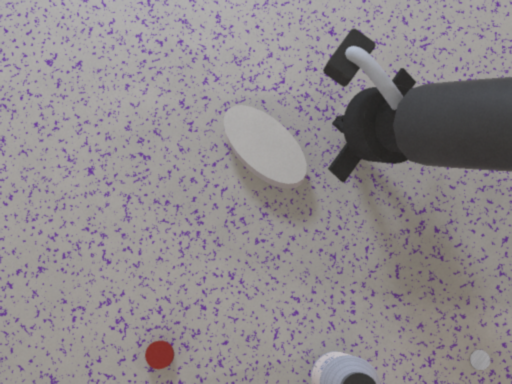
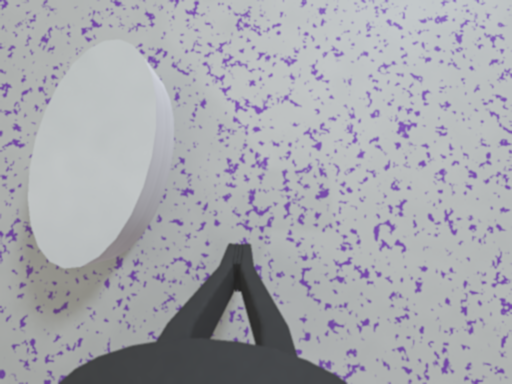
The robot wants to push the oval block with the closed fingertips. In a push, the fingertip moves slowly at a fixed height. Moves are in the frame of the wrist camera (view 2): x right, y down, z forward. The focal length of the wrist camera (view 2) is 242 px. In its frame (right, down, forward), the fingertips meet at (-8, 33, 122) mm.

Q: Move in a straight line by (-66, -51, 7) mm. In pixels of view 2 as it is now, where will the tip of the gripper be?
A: (116, 158)

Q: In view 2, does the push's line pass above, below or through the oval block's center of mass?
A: Through it

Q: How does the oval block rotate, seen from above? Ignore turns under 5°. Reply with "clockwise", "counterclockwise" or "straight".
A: straight

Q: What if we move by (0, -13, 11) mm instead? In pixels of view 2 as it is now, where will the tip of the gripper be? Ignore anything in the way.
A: (241, 227)

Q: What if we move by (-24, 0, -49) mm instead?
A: (148, 301)

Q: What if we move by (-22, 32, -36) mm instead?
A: (172, 374)
